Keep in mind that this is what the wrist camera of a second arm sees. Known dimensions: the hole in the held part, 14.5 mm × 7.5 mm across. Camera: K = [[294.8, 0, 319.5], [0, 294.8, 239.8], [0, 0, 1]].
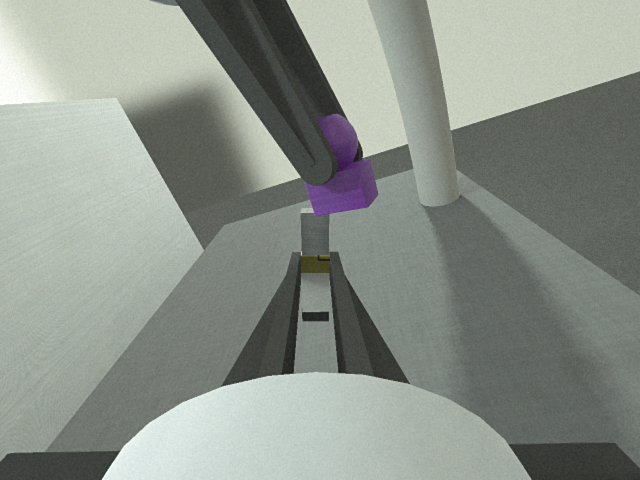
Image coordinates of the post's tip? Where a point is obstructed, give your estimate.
(314, 210)
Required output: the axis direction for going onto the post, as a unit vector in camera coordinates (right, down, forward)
[0.00, 0.89, 0.46]
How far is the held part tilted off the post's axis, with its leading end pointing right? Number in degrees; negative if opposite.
+17
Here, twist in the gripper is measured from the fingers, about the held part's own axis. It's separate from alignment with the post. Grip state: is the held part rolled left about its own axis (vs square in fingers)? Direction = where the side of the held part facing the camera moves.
No
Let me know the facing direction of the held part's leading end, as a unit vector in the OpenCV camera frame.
[0.28, 0.90, 0.32]
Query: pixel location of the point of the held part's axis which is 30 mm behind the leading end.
(328, 135)
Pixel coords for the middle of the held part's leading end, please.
(347, 205)
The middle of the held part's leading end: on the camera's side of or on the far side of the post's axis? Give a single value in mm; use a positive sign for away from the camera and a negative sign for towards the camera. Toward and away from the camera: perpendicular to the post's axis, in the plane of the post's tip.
-9.2
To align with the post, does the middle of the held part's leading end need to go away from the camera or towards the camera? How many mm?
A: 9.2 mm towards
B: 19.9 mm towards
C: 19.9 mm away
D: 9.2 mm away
D
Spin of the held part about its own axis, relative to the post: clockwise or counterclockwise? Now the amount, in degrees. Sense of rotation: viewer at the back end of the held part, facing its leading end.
Clockwise, 24 deg
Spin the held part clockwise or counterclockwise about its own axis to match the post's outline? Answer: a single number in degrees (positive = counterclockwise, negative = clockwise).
+24
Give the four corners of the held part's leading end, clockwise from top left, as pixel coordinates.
(313, 216), (329, 203), (379, 194), (368, 207)
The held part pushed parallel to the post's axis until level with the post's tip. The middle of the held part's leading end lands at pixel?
(346, 218)
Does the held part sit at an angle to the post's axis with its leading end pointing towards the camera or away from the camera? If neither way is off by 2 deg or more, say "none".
Towards
